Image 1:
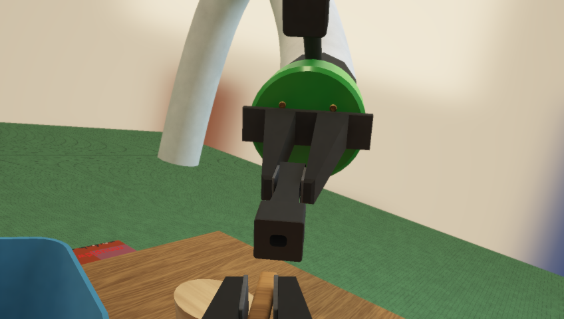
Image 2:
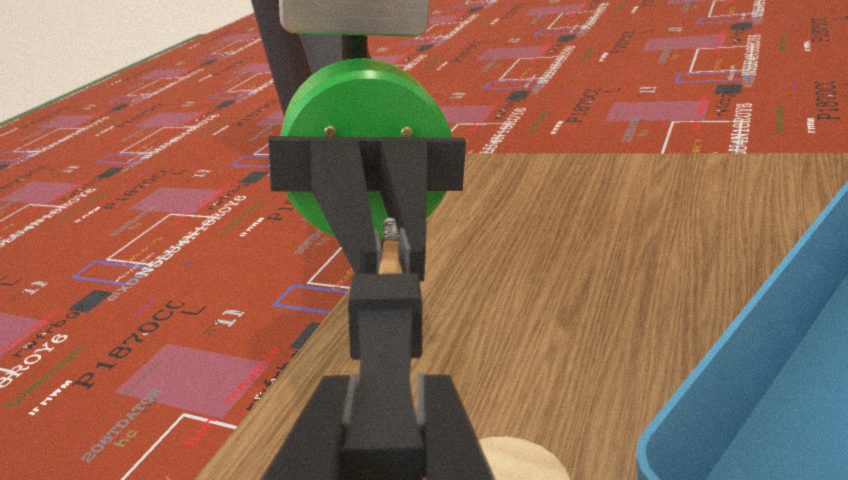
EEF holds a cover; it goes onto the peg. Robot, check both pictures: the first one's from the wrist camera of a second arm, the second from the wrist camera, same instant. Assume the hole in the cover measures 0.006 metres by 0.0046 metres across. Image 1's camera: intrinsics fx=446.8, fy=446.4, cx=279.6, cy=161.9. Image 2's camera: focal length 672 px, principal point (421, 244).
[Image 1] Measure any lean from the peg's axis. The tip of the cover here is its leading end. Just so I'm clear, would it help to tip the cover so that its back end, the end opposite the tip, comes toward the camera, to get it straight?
Yes
